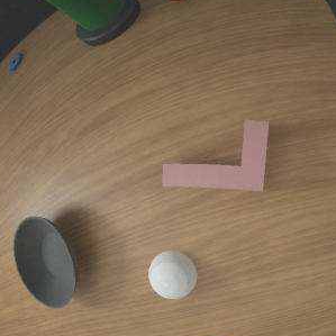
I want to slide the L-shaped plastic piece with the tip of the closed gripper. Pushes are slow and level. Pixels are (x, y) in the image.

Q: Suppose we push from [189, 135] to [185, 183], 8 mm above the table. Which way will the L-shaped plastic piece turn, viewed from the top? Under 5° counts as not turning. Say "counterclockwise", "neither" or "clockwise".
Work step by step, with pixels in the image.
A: In the image, it goes mostly down.
The center of mass is at [226, 166].
The push's line passes left of the center of mass.
Pushing down, left of the center of mass, turns it counterclockwise.
Answer: counterclockwise
